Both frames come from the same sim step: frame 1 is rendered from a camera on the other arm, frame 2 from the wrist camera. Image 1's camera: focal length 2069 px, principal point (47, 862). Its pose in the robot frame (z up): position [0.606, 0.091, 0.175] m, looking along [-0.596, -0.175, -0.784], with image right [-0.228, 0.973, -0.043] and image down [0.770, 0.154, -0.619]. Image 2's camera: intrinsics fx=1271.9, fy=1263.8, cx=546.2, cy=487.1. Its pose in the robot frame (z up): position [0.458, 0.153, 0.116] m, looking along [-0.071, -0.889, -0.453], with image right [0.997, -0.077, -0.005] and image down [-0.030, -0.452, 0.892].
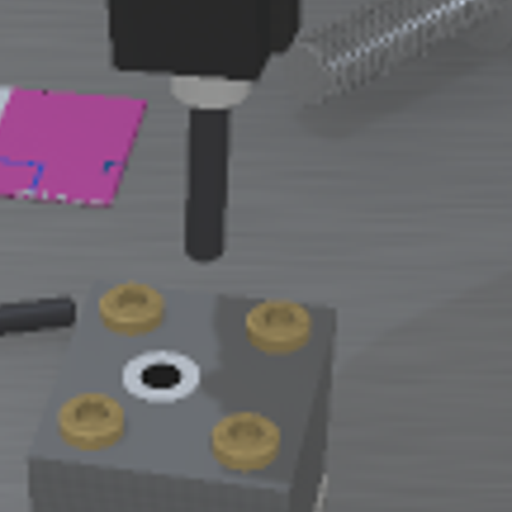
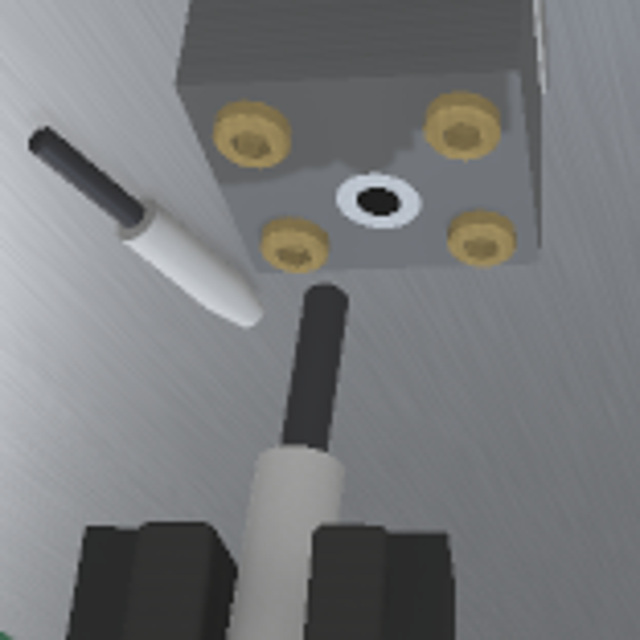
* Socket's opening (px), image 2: (378, 201)

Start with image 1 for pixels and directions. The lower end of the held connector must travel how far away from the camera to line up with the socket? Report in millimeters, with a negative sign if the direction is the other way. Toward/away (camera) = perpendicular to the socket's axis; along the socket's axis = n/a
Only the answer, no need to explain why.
-2.3
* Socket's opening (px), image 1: (161, 376)
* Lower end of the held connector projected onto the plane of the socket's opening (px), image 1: (202, 362)
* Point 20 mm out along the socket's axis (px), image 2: (364, 375)
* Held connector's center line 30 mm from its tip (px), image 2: (280, 599)
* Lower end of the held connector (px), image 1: (204, 255)
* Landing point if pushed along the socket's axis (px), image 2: (339, 177)
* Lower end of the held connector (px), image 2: (327, 292)
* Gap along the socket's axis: 13.4 mm
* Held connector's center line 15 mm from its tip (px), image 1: (209, 118)

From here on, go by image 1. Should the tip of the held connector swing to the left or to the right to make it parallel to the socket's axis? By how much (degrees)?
Right, 1°

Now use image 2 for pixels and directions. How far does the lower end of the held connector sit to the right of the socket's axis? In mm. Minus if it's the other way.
-3.9
